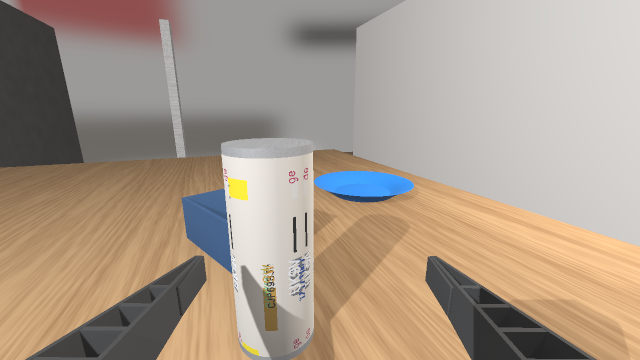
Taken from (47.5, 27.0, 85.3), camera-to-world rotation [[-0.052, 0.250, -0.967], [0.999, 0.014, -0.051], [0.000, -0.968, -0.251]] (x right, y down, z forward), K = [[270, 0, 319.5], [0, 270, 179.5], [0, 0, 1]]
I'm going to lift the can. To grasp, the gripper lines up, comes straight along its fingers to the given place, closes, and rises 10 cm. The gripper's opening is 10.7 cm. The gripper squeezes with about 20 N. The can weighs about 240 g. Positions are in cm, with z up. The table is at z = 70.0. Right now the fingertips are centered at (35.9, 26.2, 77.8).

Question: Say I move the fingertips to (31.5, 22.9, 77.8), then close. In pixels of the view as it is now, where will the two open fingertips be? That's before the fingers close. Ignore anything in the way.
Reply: (186, 228) and (351, 228)

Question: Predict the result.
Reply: It's held firmly, and lifts cleanly.
